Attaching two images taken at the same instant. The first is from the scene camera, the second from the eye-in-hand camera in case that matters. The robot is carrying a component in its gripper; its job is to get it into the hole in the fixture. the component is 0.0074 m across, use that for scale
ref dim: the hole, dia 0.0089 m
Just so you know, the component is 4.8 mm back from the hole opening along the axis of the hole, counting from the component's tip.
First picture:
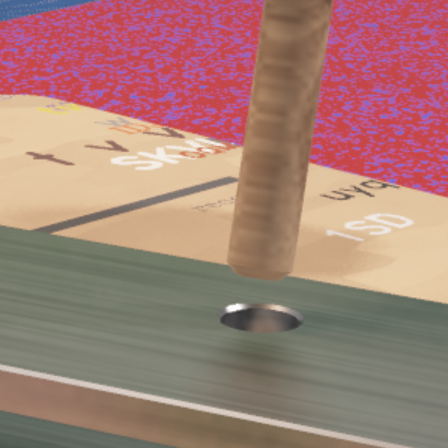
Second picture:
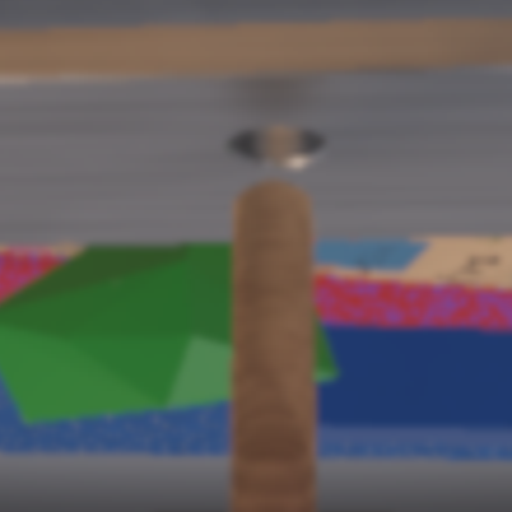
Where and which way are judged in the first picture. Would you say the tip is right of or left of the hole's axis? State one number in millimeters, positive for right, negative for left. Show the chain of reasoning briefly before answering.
Tip at (258, 276), hole at (260, 317)
Gap along the axis ≈ 4.8 mm
Pushed straight in, it lands at (256, 317)
Its miss has a component of 4.1 px left
Scale that way ≈ 8.98 px/mm
Offset = 4.1 / 8.98 = 0.5 mm
=> -0.5

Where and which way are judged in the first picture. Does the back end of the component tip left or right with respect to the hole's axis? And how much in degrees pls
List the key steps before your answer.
Tip at (258, 276)
20 mm back along its center line: (284, 96)
If it were straight, that would be at (266, 99)
The difference has a component of 18.3 px right
At about 9.24 px/mm, that's 18.3 / 9.24 = 2.0 mm
Its back end leans asin(2.0 / 20) = 6° that way, so its tip points left
=> Right, 6°

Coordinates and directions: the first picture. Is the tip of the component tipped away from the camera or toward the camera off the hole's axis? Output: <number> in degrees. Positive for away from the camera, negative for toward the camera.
-13
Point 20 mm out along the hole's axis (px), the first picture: (268, 143)
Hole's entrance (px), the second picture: (277, 147)
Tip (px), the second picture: (273, 195)
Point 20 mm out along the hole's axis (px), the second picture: (278, 350)
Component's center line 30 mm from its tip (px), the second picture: (273, 485)
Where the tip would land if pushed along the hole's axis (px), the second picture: (273, 148)

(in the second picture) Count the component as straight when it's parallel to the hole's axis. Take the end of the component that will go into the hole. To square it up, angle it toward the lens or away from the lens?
Toward the lens

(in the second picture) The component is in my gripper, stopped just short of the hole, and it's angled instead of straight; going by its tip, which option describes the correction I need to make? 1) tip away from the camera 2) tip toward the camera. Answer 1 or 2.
2
